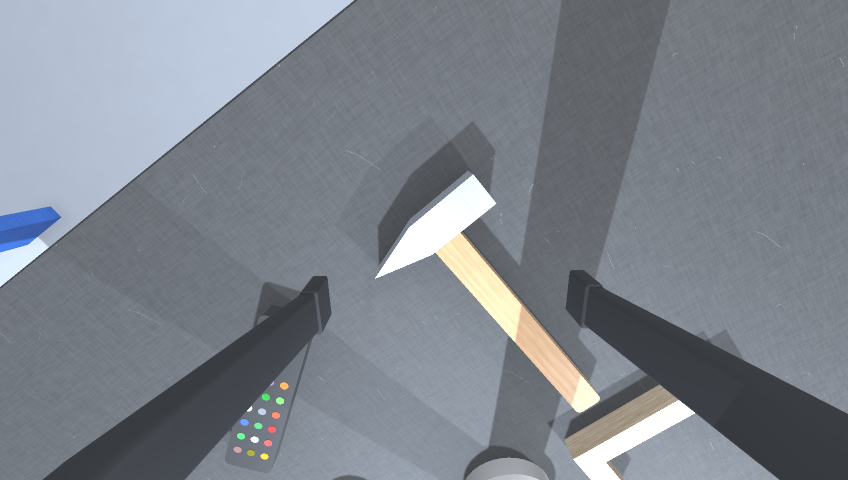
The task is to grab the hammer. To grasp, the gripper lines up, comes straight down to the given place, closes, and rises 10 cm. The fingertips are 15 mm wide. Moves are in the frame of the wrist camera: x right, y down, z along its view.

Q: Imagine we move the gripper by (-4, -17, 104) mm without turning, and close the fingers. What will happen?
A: It's held firmly, and lifts cleanly.
